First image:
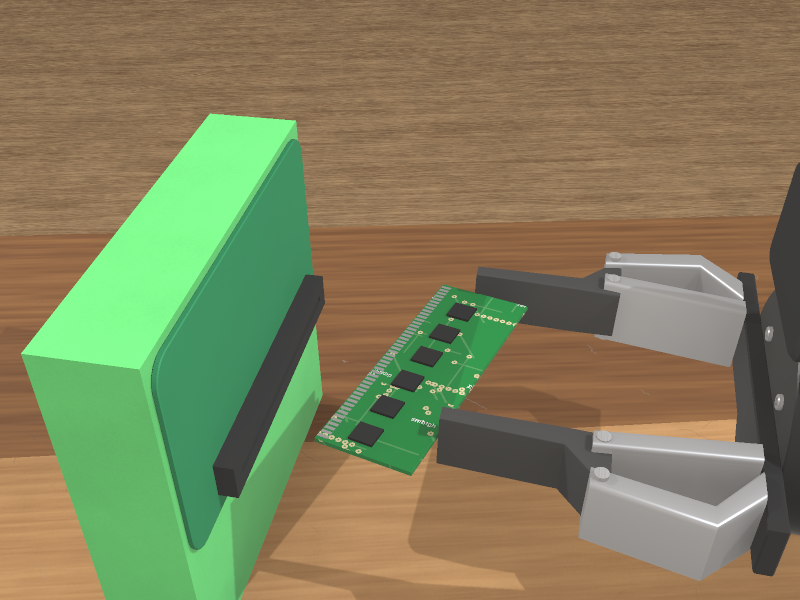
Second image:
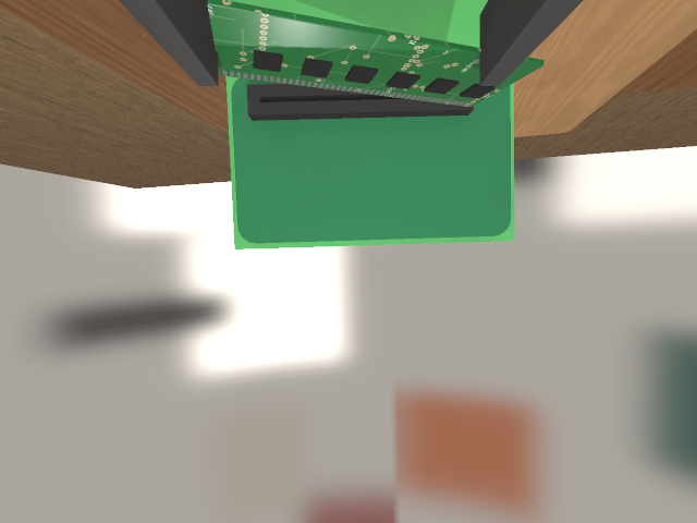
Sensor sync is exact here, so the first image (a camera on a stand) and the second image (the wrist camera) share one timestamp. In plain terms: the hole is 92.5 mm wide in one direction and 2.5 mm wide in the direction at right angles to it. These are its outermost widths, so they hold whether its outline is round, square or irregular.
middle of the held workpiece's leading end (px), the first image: (384, 355)
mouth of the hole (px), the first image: (285, 375)
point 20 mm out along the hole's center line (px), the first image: (339, 382)
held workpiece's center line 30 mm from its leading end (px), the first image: (463, 379)
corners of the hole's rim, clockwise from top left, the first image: (318, 297), (319, 302), (244, 470), (243, 465)
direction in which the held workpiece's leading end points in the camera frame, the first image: [-0.88, -0.24, 0.40]
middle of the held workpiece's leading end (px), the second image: (359, 90)
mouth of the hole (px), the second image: (361, 97)
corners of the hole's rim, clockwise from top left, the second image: (262, 96), (458, 92), (458, 97), (262, 102)
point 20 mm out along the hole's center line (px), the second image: (363, 75)
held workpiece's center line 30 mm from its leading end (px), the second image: (395, 45)
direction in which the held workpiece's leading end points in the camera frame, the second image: [-0.29, -0.08, 0.95]
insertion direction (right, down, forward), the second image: [-0.02, -0.06, 1.00]
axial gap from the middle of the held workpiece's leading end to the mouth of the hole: 36.5 mm
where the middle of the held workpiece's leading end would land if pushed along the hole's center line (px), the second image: (356, 126)
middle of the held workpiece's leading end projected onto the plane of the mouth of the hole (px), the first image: (283, 342)

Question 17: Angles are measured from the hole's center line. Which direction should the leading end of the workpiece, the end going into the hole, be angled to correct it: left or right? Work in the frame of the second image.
right

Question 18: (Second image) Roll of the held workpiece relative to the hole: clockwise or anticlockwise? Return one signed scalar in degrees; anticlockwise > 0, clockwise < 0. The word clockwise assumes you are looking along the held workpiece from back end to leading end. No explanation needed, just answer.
-1

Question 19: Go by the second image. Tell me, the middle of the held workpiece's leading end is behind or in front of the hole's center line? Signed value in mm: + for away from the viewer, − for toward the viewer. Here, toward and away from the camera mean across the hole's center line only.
-13.5
